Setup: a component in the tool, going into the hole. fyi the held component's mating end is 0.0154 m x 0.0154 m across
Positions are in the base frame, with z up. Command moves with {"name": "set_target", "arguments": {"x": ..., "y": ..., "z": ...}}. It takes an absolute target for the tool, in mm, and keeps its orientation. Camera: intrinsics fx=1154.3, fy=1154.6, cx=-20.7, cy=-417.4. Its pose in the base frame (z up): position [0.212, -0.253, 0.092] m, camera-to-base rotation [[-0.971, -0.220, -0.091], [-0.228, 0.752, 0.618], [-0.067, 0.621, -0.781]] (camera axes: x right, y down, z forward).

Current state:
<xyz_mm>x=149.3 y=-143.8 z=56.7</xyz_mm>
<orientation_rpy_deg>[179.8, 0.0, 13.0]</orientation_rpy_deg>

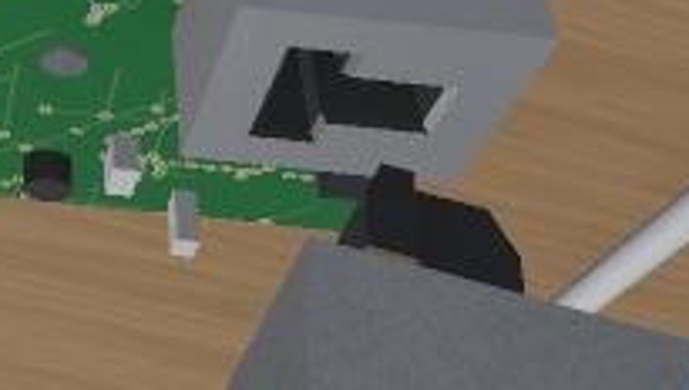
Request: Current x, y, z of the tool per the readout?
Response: x=149.3 y=-143.8 z=56.7
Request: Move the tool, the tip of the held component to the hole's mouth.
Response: {"name": "set_target", "arguments": {"x": 155.0, "y": -144.6, "z": 47.7}}
